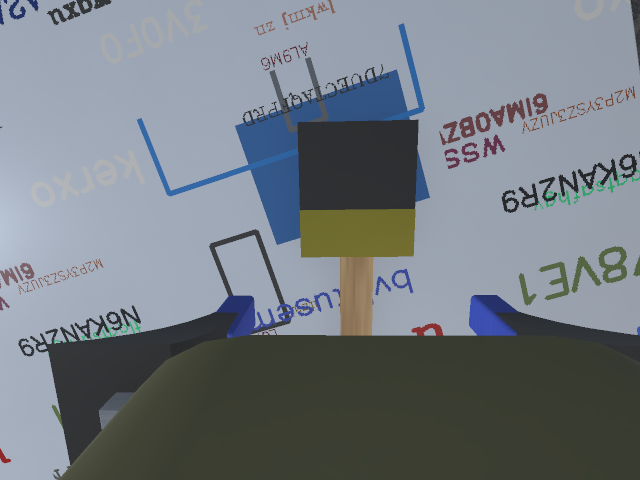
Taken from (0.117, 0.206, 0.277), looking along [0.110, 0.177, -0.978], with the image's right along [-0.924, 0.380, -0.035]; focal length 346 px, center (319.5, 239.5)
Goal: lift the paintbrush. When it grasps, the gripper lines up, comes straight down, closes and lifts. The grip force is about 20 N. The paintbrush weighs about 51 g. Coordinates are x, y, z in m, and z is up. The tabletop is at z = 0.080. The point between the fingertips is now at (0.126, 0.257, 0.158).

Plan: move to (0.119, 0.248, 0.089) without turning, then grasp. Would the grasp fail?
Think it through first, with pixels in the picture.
Open fingertips: (286, 241) and (428, 240)
Their height above the table: 0.009 m
Way in: clear.
The fingers overlap it by 0.004 m from their tips.
Width at the pads: 0.060 m
Once gripped, the pads press on it head-on.
Weight: about 51 g
Center of mass: (356, 241), 0.001 m horizontally from the middle of where it's gripped
The pads can hold that.
Answer: No.
